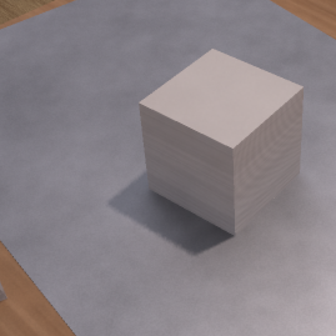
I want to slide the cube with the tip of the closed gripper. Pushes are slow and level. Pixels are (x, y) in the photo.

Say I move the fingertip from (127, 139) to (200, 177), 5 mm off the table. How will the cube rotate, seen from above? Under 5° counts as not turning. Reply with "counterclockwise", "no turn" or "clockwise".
counterclockwise
